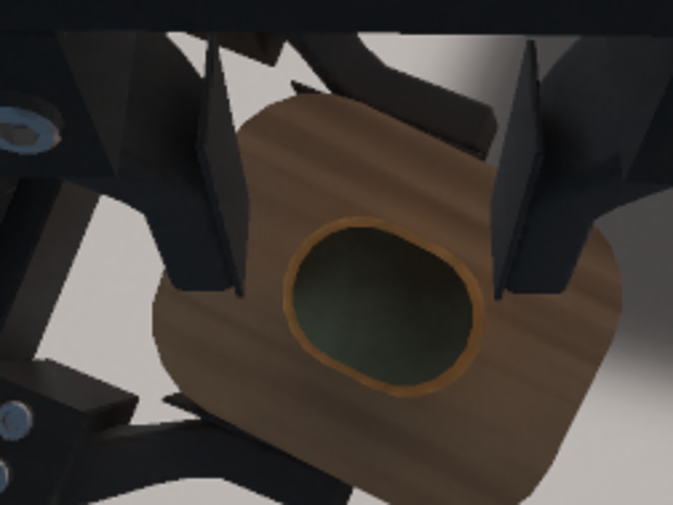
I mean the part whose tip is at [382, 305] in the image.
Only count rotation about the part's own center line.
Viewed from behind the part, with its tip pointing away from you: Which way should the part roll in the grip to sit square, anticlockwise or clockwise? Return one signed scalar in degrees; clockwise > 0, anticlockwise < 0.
4

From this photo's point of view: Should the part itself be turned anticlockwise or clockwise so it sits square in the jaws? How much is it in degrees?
Anticlockwise, 4°

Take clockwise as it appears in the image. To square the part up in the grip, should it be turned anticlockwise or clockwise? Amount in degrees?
Anticlockwise, 4°

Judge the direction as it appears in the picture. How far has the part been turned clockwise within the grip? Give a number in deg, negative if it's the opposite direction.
4
